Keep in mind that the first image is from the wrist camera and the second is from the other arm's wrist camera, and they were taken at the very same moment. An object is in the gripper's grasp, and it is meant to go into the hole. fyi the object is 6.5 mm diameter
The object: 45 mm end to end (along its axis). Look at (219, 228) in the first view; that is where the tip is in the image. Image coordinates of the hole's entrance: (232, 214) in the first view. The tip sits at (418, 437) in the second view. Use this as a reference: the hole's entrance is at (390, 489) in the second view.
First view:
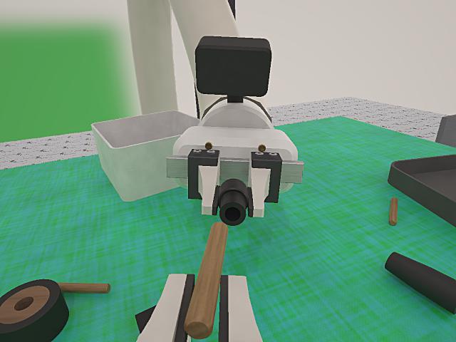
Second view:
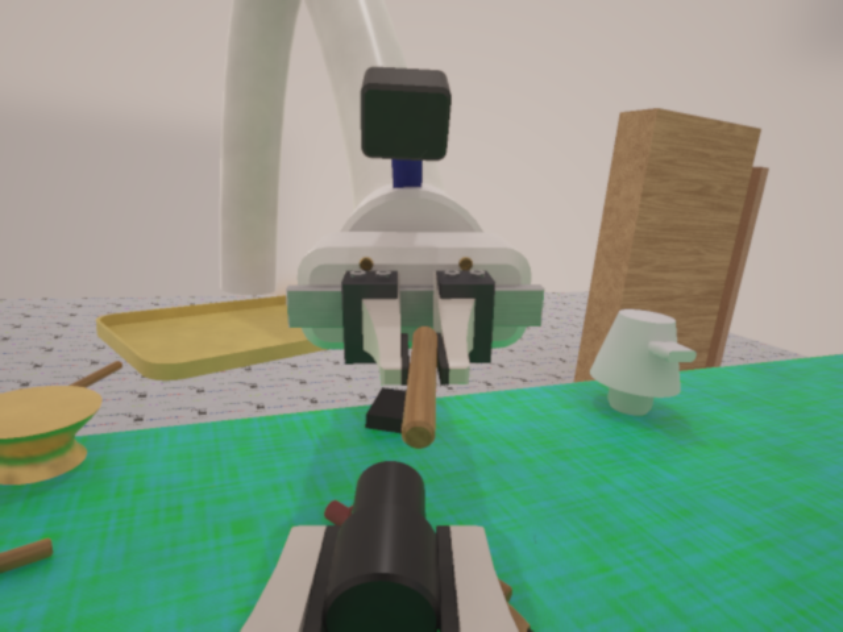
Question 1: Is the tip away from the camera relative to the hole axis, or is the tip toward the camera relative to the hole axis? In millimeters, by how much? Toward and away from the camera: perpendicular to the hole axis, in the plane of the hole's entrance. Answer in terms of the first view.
0.9 mm toward
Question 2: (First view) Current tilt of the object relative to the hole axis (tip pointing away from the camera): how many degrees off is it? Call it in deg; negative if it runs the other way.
3
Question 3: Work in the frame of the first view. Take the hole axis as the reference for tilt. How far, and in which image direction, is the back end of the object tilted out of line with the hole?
3° to the left
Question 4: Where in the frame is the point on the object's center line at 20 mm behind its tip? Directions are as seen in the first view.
(212, 260)
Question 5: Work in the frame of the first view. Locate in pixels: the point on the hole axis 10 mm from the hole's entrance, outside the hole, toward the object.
(232, 226)
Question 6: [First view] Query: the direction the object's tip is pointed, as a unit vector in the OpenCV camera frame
[0.08, -0.29, 0.96]
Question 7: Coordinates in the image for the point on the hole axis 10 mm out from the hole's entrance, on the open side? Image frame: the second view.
(393, 453)
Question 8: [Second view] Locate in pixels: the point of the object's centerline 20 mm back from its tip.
(421, 383)
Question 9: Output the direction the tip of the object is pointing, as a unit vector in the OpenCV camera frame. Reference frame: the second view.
[-0.03, 0.38, -0.92]
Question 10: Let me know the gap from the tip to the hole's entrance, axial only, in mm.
13.7
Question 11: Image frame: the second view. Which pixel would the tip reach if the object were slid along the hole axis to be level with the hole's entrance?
(418, 484)
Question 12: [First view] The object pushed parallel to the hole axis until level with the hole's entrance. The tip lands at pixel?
(221, 211)
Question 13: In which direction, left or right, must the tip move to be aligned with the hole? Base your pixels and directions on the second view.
left
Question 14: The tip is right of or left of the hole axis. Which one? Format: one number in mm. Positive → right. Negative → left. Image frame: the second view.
4.5
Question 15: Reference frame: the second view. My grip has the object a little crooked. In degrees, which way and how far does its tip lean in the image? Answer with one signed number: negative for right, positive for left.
3°
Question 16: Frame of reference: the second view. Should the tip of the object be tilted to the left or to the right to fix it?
The tip should be tilted to the right.
